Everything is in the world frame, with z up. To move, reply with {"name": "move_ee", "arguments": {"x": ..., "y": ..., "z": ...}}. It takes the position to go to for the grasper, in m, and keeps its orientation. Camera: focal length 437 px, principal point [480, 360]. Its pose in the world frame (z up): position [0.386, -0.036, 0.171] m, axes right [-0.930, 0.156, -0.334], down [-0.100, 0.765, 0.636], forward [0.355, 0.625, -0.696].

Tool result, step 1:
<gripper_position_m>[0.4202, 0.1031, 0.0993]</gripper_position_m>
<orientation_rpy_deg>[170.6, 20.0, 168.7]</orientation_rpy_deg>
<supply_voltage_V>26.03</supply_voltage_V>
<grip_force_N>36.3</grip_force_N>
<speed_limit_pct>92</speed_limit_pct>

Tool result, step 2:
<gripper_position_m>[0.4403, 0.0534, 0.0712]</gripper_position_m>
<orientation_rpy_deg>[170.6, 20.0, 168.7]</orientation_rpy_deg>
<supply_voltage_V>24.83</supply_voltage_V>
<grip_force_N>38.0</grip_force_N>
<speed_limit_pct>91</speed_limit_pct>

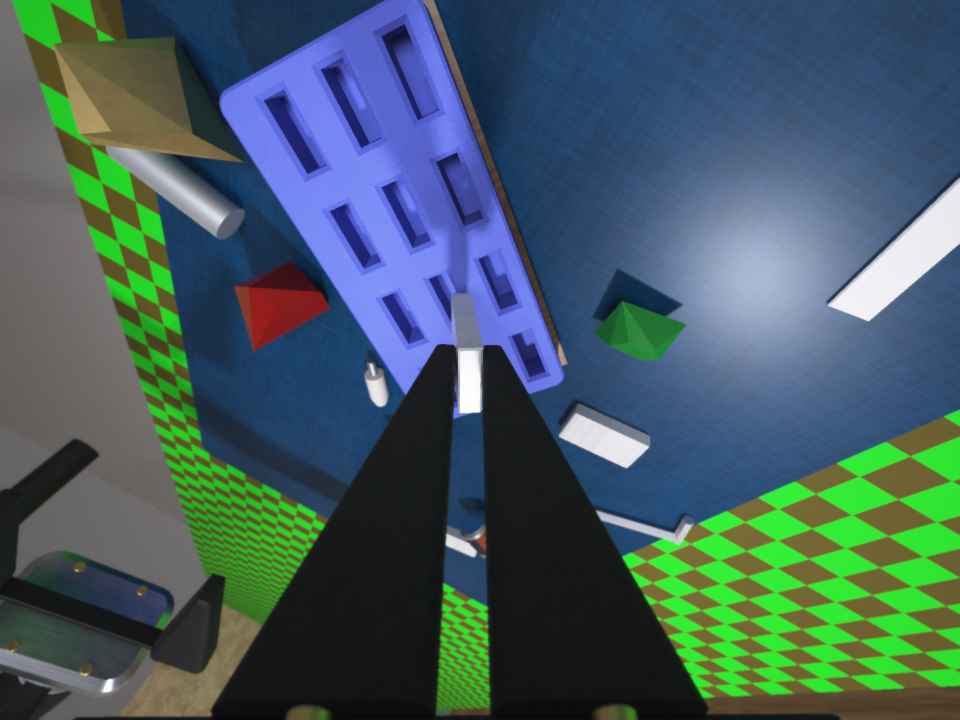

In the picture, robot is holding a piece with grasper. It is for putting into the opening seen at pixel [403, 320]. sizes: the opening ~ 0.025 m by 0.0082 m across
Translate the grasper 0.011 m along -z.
{"name": "move_ee", "arguments": {"x": 0.4403, "y": 0.0534, "z": 0.0602}}
